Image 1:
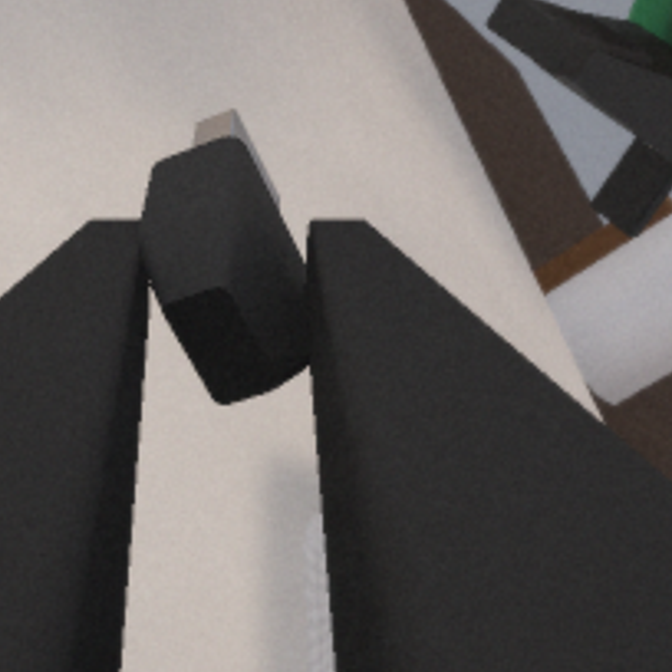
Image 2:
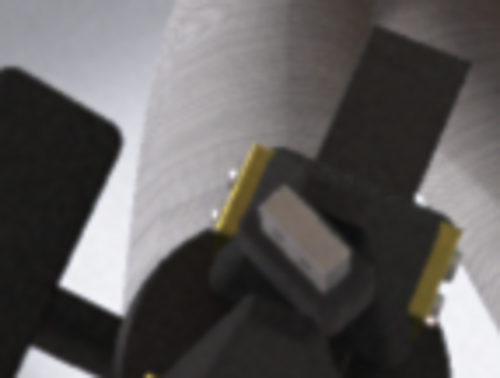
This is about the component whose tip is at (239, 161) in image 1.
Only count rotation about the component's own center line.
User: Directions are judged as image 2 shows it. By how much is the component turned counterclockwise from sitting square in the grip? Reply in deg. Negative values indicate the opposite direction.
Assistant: -24
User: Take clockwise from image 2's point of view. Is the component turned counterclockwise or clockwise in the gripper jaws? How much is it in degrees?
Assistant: 24° clockwise
